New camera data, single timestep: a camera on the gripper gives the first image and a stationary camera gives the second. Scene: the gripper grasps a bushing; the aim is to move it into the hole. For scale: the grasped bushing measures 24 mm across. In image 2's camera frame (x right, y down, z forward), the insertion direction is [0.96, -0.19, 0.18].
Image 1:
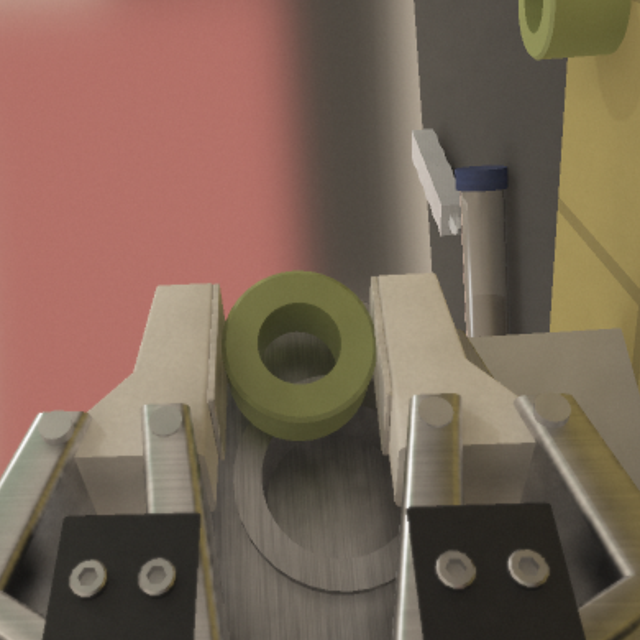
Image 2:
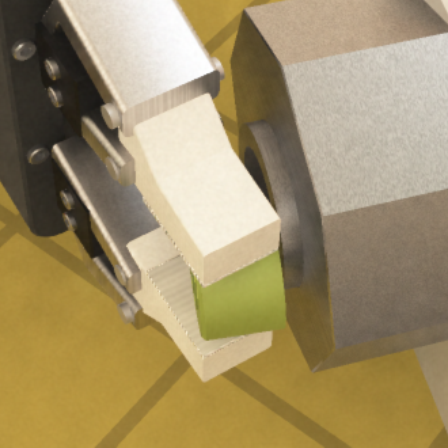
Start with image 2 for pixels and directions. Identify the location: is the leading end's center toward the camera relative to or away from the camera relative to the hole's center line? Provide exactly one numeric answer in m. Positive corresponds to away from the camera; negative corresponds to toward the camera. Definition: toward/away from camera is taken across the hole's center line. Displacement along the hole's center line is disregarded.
-0.0144
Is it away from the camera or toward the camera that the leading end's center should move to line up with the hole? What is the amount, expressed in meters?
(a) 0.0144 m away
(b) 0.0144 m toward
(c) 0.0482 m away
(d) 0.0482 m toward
a
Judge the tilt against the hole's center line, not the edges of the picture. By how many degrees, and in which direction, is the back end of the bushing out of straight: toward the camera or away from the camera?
4°, away from the camera
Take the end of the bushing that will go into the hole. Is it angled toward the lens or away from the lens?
Toward the lens
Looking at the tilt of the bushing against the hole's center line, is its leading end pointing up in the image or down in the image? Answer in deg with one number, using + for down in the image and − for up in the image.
4
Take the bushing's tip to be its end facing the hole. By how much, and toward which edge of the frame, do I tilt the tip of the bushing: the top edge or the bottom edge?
4° toward the top edge
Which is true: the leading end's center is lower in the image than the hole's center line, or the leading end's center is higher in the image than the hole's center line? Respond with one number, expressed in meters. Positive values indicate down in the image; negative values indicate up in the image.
0.0115
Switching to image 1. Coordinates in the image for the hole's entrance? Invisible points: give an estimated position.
(339, 476)
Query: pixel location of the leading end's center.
(297, 368)
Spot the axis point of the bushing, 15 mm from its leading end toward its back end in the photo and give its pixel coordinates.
(299, 343)
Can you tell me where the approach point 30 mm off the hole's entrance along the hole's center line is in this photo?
(345, 419)
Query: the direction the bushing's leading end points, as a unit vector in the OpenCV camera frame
[0.04, 0.42, 0.91]
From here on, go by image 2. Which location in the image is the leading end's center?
(274, 264)
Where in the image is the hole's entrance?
(260, 206)
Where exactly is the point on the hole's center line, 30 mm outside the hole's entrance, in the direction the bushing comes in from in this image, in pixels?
(113, 239)
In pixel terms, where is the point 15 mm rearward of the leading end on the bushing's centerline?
(196, 276)
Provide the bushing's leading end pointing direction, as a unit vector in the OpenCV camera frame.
[0.99, -0.13, 0.10]
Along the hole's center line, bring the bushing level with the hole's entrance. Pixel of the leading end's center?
(285, 262)
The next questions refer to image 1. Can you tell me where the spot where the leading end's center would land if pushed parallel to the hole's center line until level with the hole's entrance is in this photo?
(298, 373)
